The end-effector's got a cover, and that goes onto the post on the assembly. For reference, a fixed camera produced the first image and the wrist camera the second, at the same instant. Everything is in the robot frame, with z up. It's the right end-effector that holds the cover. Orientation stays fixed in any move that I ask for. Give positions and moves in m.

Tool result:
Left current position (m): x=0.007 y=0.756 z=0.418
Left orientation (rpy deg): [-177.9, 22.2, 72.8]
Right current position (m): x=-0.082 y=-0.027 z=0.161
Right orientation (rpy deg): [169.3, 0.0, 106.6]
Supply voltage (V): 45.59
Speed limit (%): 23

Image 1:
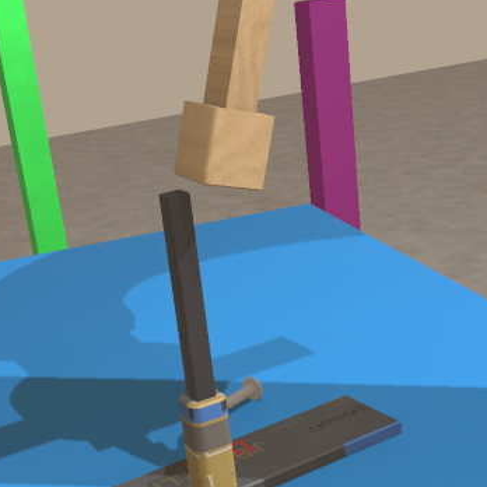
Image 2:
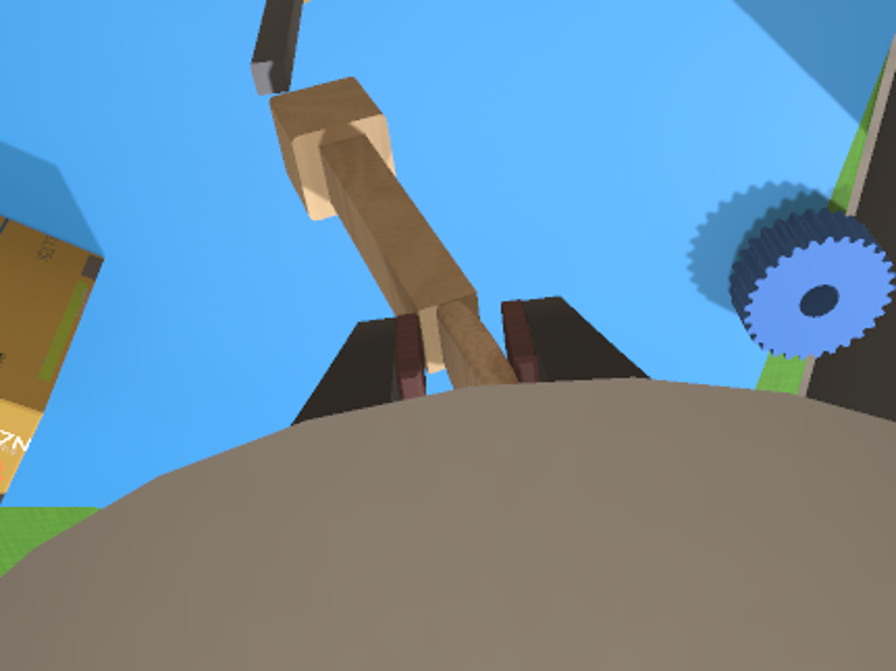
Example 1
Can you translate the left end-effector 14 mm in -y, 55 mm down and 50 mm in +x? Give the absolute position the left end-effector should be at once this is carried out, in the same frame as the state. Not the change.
x=0.057 y=0.742 z=0.363
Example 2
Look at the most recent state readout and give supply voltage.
45.59 V
